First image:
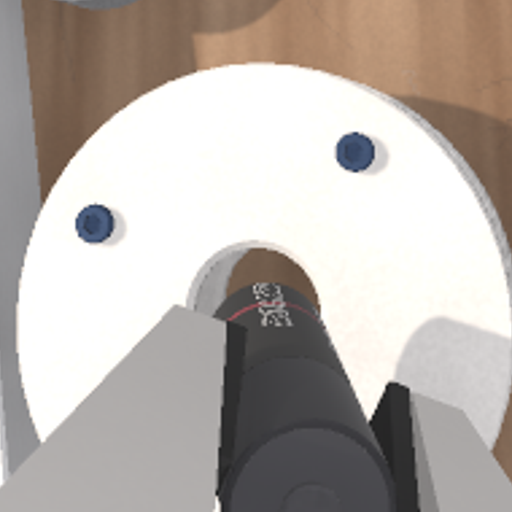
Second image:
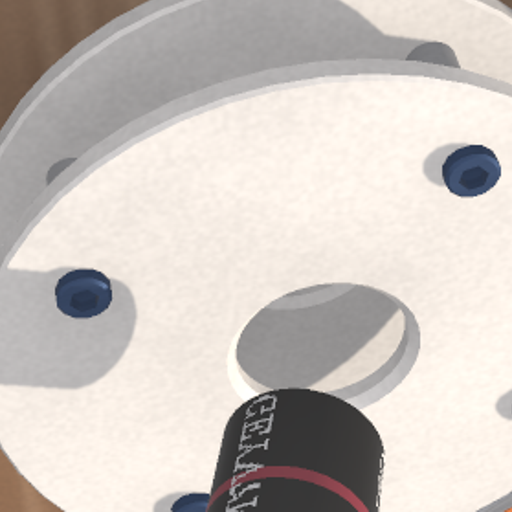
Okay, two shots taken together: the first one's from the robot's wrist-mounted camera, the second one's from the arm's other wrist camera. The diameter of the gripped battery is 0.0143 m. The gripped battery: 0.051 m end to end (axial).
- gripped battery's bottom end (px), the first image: [265, 344]
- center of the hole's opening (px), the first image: [255, 316]
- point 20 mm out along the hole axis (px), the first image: [215, 338]
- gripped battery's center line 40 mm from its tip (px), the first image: [298, 467]
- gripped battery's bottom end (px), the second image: [303, 447]
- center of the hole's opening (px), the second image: [324, 353]
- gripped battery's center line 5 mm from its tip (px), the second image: [296, 488]
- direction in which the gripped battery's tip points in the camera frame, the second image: [0.15, -0.51, 0.85]
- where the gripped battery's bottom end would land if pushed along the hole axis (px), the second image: [281, 347]
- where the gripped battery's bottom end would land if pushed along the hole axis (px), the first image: [286, 330]

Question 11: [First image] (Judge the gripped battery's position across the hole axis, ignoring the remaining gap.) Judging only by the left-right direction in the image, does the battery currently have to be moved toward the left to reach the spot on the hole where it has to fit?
Yes

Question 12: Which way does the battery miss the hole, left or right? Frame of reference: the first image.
right

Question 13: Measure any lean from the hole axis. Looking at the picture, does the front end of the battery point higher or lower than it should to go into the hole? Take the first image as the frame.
higher

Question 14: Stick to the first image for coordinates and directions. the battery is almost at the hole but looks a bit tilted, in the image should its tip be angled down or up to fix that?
its tip should be angled down.

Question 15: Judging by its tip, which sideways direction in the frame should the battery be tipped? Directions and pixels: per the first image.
Right

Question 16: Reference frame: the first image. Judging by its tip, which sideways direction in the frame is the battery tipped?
Left

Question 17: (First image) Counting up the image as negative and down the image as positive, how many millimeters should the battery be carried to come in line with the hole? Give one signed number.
-1.6 mm

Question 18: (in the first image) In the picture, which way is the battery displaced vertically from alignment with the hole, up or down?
Down

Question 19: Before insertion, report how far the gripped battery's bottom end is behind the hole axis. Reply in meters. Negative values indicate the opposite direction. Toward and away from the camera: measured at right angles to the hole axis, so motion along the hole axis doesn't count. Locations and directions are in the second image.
-0.0022
